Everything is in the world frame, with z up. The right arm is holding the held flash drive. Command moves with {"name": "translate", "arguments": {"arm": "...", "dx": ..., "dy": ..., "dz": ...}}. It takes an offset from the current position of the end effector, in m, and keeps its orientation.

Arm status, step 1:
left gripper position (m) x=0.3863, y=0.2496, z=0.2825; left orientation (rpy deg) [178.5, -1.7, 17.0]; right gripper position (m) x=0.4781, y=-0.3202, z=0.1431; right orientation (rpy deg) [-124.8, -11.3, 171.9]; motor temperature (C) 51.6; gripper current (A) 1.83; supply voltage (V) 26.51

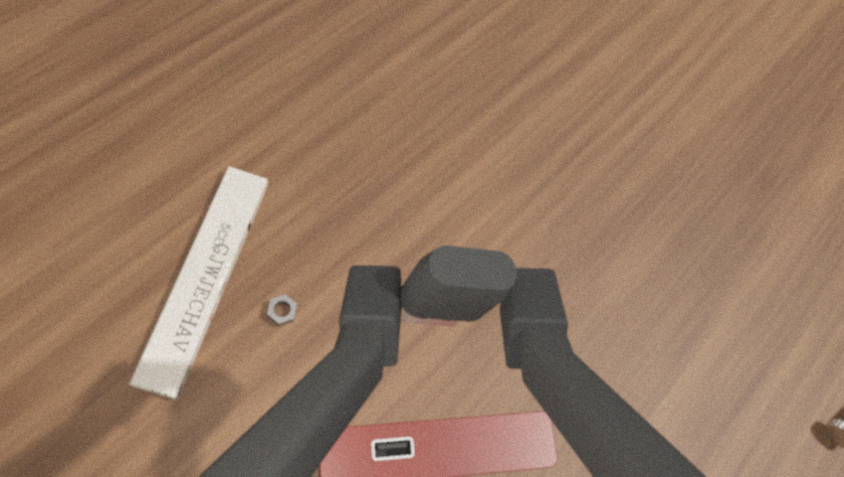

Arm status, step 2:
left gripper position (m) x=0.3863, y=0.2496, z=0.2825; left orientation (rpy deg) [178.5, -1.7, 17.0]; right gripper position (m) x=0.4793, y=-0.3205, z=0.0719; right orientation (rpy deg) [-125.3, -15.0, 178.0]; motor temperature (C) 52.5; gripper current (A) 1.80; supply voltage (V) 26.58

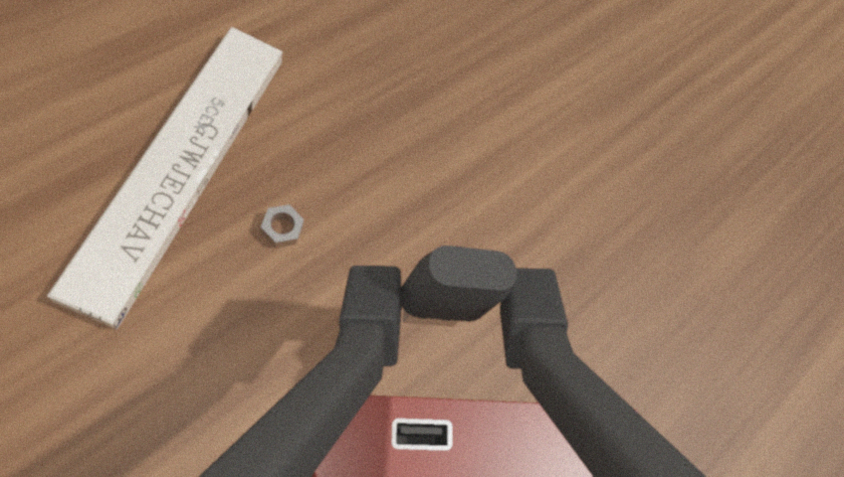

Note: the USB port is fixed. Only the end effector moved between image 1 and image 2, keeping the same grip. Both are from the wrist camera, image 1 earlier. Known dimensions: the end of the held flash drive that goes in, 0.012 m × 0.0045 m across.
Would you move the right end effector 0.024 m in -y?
{"name": "translate", "arguments": {"arm": "right", "dx": 0.0000, "dy": -0.0240, "dz": 0.0000}}

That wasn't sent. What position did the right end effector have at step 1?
x=0.4781, y=-0.3202, z=0.1431
